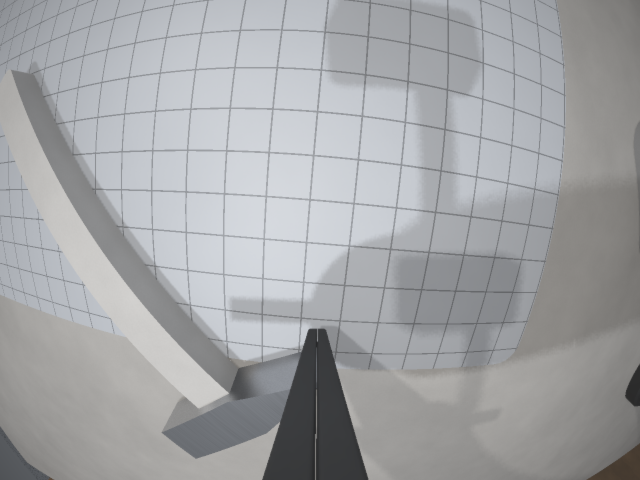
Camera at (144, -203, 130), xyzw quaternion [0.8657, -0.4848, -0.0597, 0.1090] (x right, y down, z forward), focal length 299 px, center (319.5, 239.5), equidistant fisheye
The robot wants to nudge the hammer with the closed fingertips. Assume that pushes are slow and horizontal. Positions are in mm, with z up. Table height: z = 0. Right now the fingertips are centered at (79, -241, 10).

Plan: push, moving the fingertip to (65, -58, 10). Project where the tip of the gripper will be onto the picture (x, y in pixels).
(34, 174)

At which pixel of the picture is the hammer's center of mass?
(210, 392)

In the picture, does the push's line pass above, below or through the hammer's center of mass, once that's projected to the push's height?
Above it

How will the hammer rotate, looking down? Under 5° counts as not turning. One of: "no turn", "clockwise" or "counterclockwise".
counterclockwise

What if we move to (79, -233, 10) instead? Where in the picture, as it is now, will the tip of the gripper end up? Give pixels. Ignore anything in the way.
(301, 325)

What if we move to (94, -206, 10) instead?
(266, 270)
